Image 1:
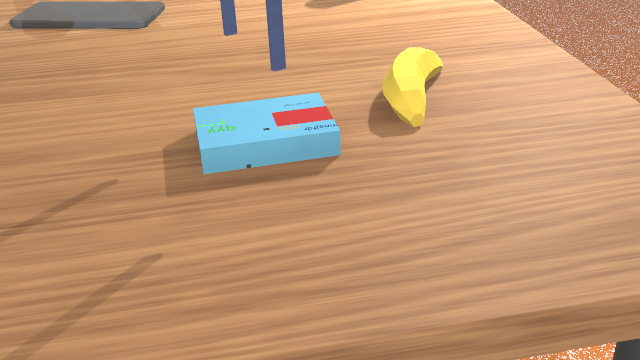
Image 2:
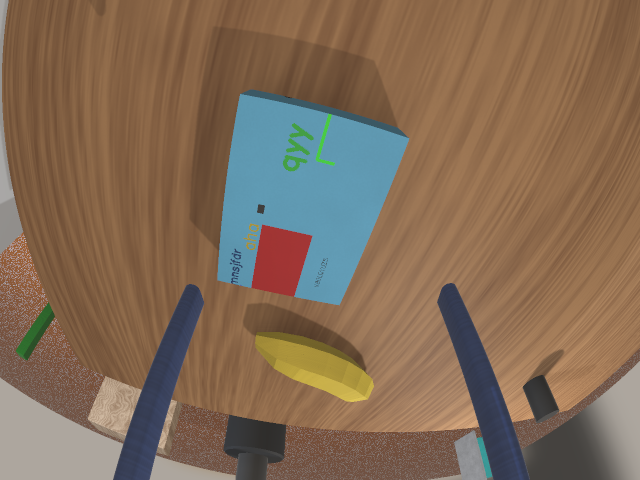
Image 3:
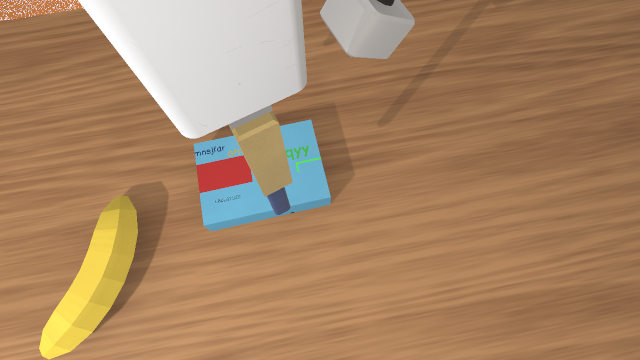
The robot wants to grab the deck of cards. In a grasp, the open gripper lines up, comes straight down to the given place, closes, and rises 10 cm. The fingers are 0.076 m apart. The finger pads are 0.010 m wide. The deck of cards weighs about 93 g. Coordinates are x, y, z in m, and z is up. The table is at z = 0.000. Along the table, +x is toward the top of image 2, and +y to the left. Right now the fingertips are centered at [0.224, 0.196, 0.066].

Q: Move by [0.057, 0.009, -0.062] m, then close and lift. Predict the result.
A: A finger catches its edge, and pushes it aside.

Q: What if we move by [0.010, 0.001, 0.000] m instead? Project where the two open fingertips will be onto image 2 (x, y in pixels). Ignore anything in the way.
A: [192, 271] and [443, 271]
